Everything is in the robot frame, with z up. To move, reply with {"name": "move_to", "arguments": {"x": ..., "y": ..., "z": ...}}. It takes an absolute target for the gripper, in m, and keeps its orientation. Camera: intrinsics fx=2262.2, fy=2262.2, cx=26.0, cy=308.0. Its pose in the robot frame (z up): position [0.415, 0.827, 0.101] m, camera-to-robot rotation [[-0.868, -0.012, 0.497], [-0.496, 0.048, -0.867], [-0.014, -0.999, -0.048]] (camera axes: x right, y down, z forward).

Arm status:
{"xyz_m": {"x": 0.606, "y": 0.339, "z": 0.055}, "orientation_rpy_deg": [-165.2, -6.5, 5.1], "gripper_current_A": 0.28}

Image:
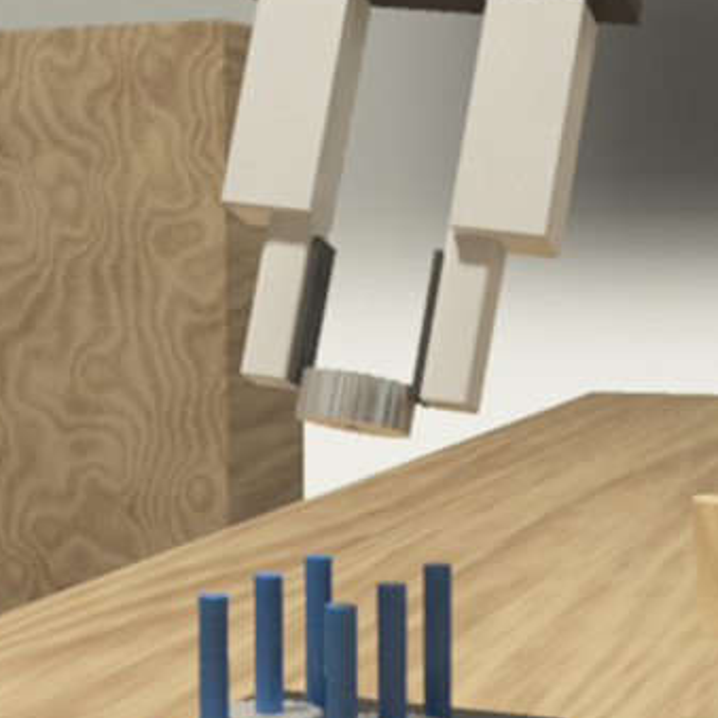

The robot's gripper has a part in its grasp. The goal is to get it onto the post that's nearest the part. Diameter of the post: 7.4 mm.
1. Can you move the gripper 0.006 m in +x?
{"name": "move_to", "arguments": {"x": 0.612, "y": 0.339, "z": 0.055}}
